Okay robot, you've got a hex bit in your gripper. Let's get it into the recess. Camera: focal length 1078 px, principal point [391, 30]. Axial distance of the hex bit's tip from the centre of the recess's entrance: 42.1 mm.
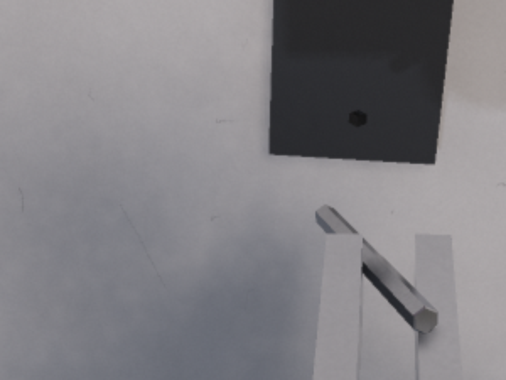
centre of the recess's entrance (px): [357, 118]
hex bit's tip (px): [324, 214]
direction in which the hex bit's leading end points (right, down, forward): [-0.31, -0.10, 0.95]
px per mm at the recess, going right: 5.4
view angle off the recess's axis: 31°
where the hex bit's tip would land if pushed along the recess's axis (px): [336, 76]
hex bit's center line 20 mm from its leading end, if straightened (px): [317, 306]
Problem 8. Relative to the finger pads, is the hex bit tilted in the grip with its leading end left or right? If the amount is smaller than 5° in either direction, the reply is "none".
left
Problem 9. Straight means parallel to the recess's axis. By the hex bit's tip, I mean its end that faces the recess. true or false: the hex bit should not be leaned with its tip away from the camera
true
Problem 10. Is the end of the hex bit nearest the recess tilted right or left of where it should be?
left
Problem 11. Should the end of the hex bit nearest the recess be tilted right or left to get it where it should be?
right
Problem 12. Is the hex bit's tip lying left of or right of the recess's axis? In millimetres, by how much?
left, 4.4 mm
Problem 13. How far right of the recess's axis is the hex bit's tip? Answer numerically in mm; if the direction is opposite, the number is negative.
-4.4
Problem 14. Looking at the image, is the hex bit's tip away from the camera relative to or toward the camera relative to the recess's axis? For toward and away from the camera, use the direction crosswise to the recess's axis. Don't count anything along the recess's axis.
toward
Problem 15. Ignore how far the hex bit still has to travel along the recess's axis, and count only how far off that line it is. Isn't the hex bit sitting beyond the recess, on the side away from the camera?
No
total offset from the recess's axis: 9.7 mm
